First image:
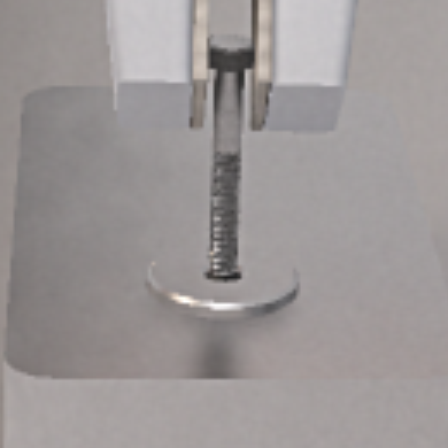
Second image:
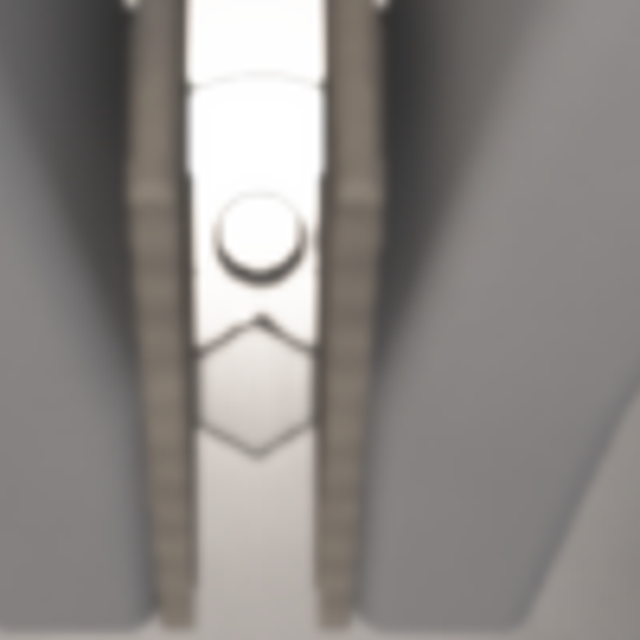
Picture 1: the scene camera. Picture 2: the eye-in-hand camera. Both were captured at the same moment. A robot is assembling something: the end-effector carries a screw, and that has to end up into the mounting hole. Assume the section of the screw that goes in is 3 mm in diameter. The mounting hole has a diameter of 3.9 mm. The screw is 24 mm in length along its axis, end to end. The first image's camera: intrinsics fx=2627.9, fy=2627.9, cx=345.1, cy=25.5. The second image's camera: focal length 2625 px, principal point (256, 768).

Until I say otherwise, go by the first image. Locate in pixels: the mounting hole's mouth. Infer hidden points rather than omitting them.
(223, 271)
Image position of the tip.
(222, 268)
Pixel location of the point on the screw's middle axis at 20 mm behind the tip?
(229, 82)
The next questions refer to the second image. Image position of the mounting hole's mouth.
(260, 239)
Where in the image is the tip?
(255, 341)
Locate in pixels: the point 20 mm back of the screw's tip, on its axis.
(255, 379)
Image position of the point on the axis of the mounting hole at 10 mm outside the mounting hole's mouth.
(260, 248)
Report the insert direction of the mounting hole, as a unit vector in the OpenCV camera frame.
[0.00, -0.23, 0.97]
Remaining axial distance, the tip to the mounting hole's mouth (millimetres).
2.4 mm
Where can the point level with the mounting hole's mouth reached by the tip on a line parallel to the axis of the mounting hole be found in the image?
(255, 337)
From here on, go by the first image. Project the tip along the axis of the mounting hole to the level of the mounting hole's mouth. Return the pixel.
(222, 290)
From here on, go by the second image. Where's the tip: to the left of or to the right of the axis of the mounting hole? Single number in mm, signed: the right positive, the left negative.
-0.2
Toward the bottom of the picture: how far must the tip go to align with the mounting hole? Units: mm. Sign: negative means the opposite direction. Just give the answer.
-4.6
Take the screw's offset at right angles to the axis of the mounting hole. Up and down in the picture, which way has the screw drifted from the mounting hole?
Down
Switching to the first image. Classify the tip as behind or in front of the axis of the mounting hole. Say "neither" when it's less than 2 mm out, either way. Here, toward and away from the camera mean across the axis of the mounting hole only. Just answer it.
In front
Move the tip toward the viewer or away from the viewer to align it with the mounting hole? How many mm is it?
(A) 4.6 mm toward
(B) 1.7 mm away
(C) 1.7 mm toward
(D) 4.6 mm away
D
